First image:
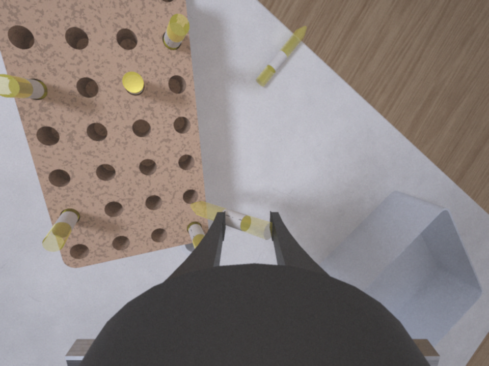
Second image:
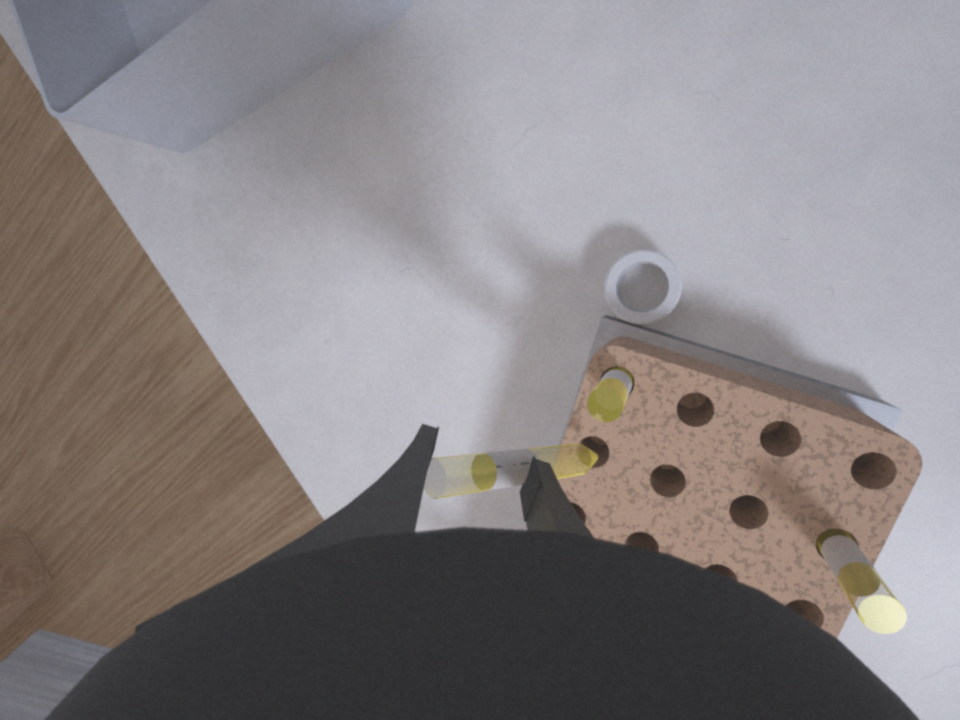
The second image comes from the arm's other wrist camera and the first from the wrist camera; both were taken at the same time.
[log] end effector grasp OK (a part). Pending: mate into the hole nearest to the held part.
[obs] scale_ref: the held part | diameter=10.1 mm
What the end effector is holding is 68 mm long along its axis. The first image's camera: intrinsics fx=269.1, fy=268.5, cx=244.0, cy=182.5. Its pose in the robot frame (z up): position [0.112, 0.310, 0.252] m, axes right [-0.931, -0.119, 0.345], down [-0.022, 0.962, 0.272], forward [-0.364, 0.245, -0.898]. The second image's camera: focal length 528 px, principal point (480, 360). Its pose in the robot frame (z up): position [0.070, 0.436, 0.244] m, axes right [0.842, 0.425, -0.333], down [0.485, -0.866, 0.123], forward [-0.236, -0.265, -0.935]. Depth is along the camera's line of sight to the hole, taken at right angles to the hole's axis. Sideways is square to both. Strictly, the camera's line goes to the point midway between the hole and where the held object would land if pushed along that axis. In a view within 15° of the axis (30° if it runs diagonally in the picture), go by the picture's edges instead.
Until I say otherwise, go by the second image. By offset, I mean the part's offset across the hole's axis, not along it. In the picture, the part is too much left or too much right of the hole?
Too much right

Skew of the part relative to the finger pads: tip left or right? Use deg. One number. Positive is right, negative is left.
49

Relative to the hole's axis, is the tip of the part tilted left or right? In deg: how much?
29° right

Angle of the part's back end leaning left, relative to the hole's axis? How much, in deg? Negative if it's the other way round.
29

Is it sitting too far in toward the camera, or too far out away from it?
Too far in toward the camera

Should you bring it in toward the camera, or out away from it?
Out away from it
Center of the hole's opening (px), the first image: (190, 196)
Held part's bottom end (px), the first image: (191, 205)
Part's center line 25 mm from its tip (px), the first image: (215, 213)
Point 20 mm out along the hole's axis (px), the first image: (195, 205)
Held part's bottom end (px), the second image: (594, 456)
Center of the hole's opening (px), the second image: (592, 452)
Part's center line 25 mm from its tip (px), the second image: (546, 463)
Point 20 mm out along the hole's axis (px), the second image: (584, 469)
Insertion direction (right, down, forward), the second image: [0.33, -0.12, 0.93]
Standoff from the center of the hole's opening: 12 mm
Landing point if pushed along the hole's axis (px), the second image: (599, 447)
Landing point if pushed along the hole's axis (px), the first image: (189, 200)

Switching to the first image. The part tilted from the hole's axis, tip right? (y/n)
No

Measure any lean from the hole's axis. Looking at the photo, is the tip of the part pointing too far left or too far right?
It's pointing too far left.

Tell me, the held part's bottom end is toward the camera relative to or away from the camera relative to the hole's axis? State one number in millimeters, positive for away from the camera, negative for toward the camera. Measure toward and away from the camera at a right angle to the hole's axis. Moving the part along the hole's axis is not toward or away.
2

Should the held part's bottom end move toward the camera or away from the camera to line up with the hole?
Toward
